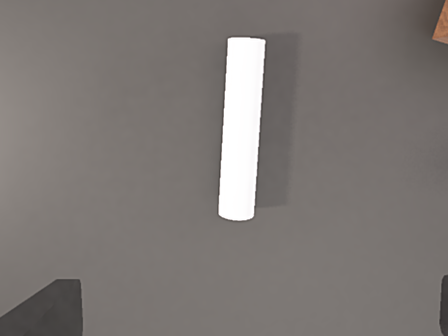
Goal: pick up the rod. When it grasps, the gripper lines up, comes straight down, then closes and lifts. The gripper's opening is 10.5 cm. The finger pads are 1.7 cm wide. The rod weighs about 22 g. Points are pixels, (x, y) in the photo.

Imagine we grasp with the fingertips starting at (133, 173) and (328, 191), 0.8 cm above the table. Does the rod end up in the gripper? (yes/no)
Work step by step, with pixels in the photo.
Way in: clear.
The fingers overlap it by 1.1 cm from their tips.
Width at the pads: 1.8 cm
Once gripped, the pads press on it head-on.
Weight: about 22 g
Center of mass: (241, 128), 3.0 cm horizontally from the middle of where it's gripped
The pads can hold that.
Answer: yes
